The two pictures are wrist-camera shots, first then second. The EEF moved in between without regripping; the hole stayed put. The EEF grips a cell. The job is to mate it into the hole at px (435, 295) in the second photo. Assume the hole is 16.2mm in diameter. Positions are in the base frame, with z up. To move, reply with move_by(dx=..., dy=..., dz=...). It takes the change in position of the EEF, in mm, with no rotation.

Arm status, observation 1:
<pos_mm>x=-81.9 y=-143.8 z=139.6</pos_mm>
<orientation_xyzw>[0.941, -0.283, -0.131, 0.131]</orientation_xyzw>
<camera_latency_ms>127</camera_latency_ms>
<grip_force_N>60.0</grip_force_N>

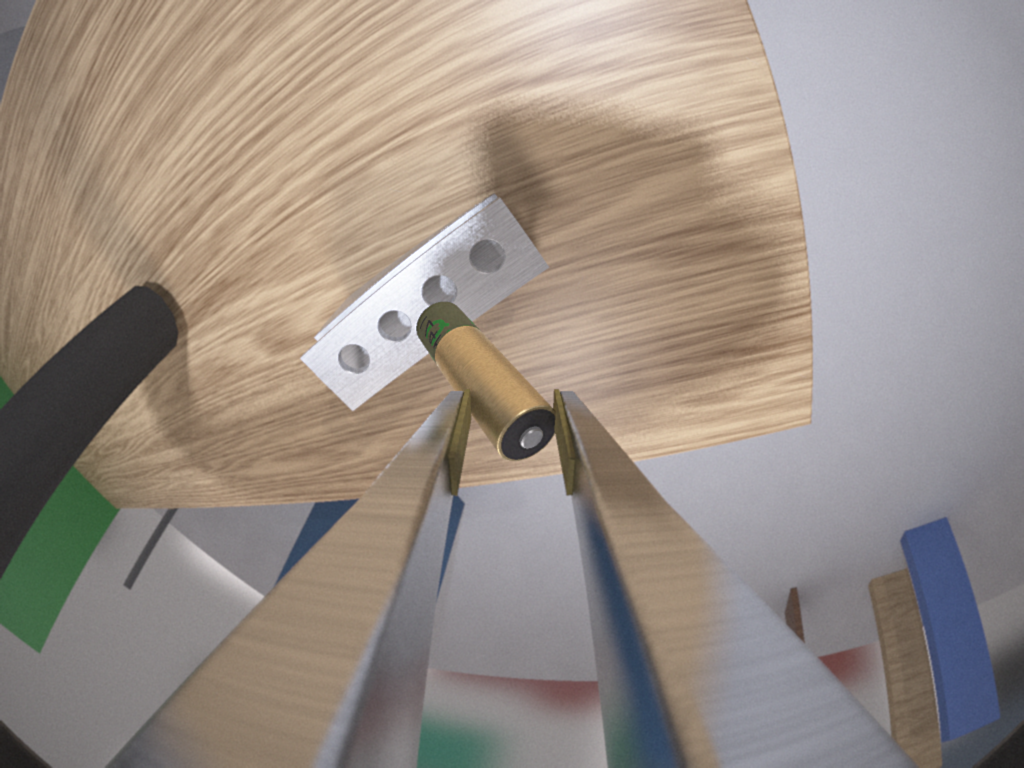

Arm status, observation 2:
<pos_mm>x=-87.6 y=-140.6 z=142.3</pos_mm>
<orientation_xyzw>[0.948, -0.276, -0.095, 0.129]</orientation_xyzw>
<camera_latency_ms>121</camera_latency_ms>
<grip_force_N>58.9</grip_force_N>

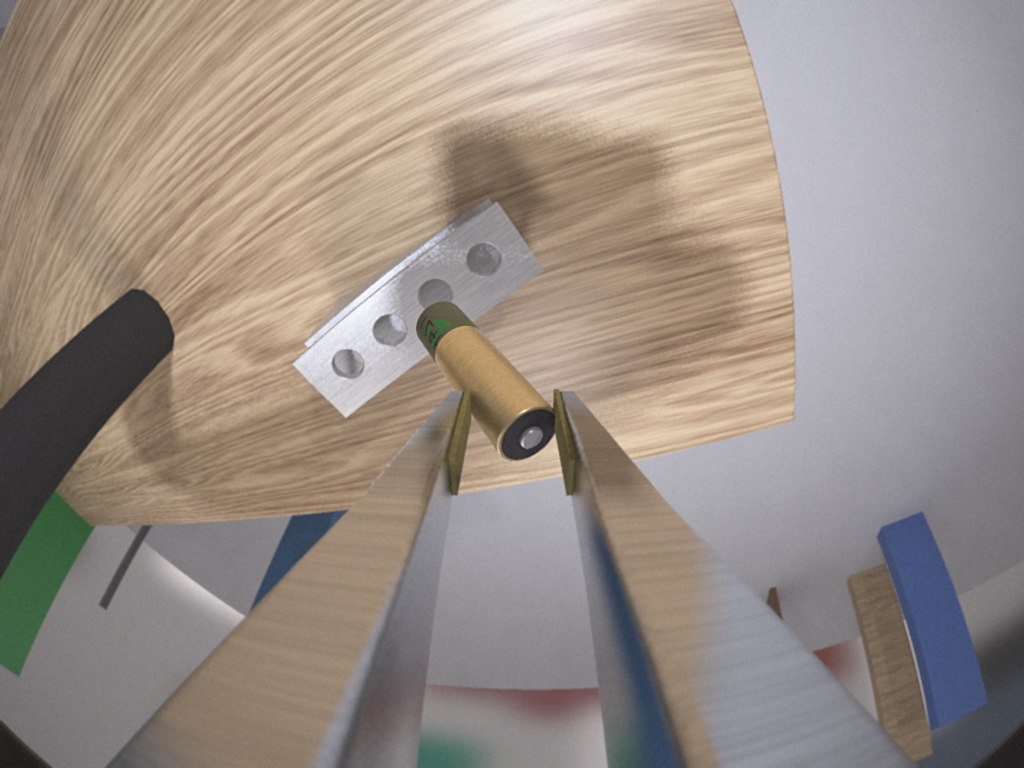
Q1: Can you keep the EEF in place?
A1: move_by(dx=0.0, dy=0.0, dz=0.0)
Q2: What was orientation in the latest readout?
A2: [0.948, -0.276, -0.095, 0.129]
